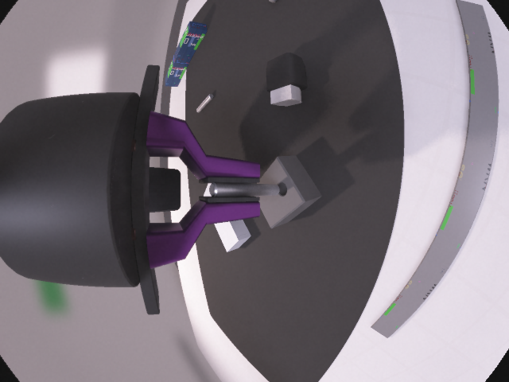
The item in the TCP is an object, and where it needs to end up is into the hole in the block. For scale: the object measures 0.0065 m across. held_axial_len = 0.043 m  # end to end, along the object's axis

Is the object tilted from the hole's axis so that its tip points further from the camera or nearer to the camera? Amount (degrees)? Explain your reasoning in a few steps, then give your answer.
If it were straight, the object would be seen about 47° from end-on
It's seen about 40° from end-on
Its back end leans 47 - 40 = 7° nearer to the camera, so its tip points further from the camera
So: further, 7°

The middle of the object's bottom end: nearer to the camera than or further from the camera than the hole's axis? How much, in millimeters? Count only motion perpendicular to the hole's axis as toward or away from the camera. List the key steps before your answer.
Tip at [276, 189], hole at [281, 189]
Gap along the axis ≈ 2.0 mm
Pushed straight in, it lands at [278, 189]
Its miss has a component of 3.2 px further from the camera
Scale that way ≈ 1.18 px/mm
Offset = 3.2 / 1.18 = 2.7 mm
So: further, 2.7 mm

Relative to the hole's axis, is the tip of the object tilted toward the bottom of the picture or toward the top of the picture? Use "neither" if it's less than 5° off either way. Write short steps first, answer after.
Tip at [276, 189]
30 mm back along its center line: [234, 189]
If it were straight, that would be at [232, 199]
The difference has a component of 8.4 px toward the top of the picture
At about 2.07 px/mm, that's 8.4 / 2.07 = 4.1 mm
Its back end leans asin(4.1 / 30) = 8° that way, so its tip points toward the bottom of the picture
So: down
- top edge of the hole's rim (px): [280, 182]
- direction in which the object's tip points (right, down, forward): [0.74, 0.00, 0.67]
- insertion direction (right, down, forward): [0.80, -0.15, 0.59]
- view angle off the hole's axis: 45°
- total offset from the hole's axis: 2.7 mm
